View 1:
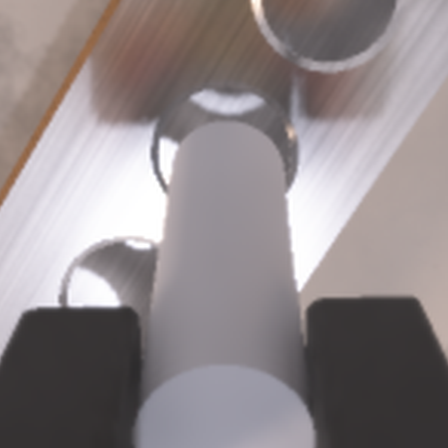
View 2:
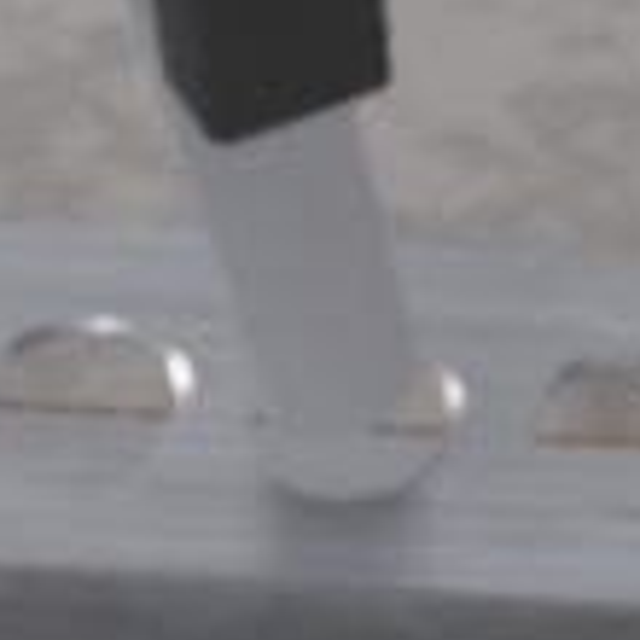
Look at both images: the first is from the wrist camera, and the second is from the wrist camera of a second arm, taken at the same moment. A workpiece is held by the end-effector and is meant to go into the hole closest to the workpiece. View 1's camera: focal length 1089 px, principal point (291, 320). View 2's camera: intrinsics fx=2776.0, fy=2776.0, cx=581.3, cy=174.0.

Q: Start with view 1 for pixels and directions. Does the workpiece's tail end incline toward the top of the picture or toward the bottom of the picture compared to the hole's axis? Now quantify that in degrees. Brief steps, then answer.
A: Tip at (227, 173)
50 mm back along its center line: (225, 319)
If it were straight, that would be at (227, 273)
The difference has a component of 47.3 px toward the bottom of the picture
At about 7.58 px/mm, that's 47.3 / 7.58 = 6.2 mm
Its tail end leans asin(6.2 / 50) = 7° that way, so its tip points toward the top of the picture
So: down, 7°
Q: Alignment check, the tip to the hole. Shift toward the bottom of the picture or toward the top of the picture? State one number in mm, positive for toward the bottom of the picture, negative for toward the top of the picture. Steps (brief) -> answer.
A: Tip at (227, 173), hole at (225, 155)
Gap along the axis ≈ 6.8 mm
Pushed straight in, it lands at (227, 164)
Its miss has a component of 8.7 px toward the bottom of the picture
Scale that way ≈ 5.77 px/mm
Offset = 8.7 / 5.77 = 1.5 mm
So: -1.5
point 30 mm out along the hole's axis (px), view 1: (224, 202)
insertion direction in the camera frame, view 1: [-0.05, -0.37, 0.93]
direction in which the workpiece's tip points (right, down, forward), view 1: [-0.05, -0.48, 0.87]
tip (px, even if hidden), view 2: (337, 380)
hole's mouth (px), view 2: (352, 414)
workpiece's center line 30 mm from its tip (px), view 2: (284, 197)
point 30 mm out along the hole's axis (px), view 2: (333, 224)
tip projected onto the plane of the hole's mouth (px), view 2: (341, 420)
